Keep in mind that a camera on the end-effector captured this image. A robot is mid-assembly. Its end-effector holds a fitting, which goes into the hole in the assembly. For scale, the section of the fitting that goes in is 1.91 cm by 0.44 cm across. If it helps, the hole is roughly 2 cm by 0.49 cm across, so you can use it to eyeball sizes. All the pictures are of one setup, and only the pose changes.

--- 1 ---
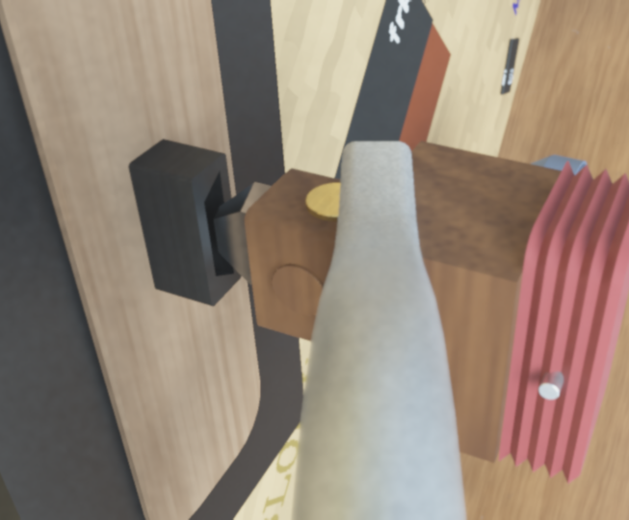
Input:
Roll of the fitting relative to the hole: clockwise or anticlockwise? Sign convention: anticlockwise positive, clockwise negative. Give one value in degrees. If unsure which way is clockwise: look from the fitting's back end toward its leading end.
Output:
0

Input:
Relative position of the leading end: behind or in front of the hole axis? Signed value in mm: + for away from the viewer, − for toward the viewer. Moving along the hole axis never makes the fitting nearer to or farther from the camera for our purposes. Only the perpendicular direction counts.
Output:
0.0
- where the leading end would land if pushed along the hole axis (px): (218, 232)
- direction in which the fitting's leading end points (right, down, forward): [-0.92, -0.24, 0.30]

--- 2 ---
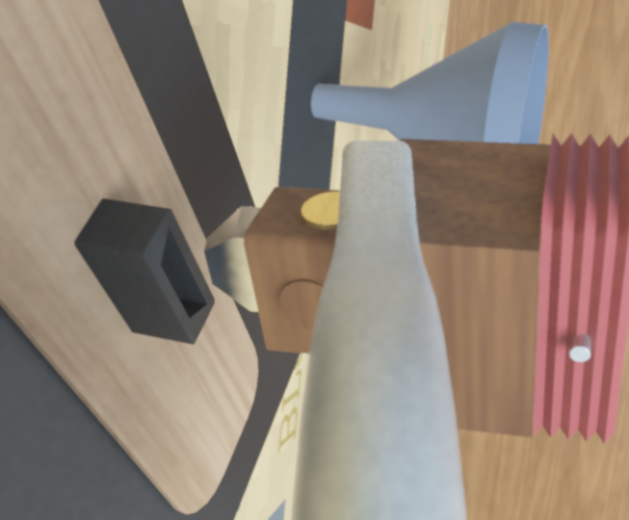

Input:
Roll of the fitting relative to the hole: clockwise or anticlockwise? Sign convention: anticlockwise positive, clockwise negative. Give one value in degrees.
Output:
-17

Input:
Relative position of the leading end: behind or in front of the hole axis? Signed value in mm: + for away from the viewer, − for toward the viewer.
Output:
0.8
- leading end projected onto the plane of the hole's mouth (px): (189, 260)
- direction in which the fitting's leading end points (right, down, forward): [-0.98, -0.07, 0.20]

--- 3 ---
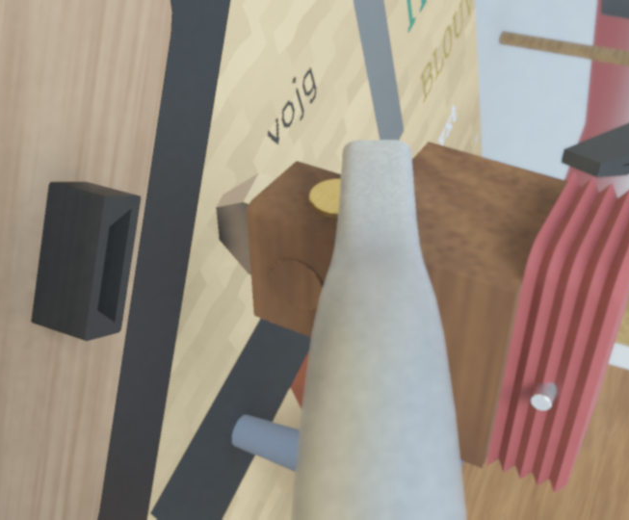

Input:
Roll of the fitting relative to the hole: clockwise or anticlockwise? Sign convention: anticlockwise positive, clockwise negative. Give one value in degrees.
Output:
29

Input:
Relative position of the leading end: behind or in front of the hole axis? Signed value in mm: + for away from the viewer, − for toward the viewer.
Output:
-2.4
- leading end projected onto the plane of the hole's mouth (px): (125, 195)
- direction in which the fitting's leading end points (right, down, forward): [-0.91, -0.30, 0.29]

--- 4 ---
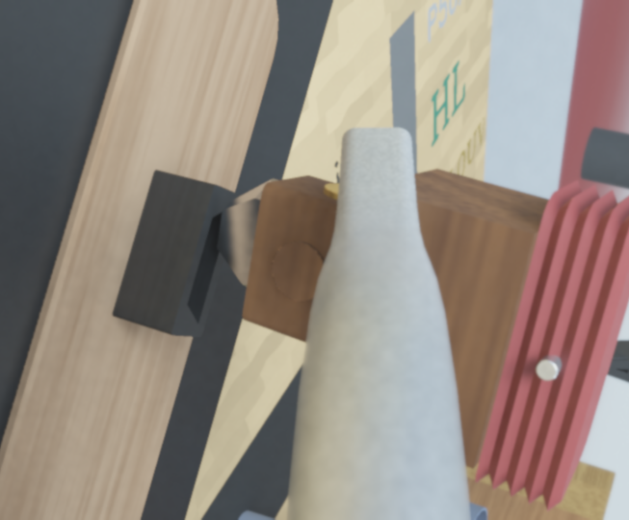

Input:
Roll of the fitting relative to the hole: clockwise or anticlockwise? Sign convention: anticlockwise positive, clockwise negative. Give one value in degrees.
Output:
19
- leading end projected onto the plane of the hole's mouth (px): (217, 226)
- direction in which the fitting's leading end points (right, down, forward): [-0.90, -0.29, 0.32]
